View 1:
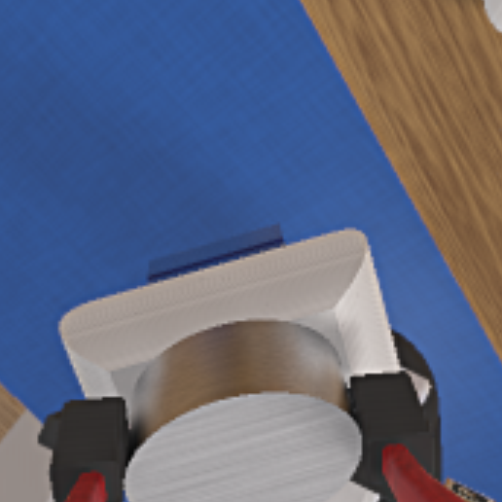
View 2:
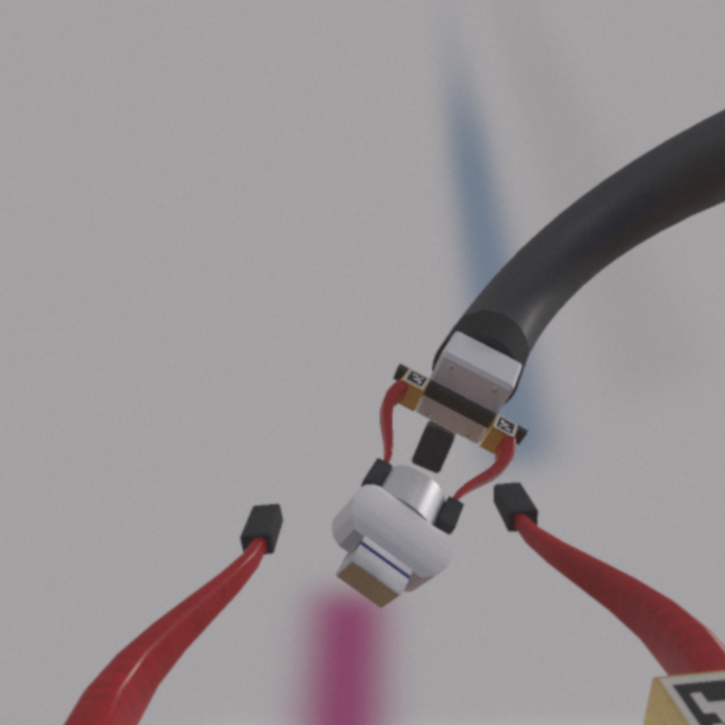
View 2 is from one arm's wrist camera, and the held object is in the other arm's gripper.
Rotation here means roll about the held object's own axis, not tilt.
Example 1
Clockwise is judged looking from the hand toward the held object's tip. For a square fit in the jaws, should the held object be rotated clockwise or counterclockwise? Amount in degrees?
clockwise, 12°

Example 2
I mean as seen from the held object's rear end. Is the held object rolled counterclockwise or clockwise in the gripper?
counterclockwise

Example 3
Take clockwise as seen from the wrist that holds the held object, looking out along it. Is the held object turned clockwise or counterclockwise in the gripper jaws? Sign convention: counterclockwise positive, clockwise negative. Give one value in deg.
12
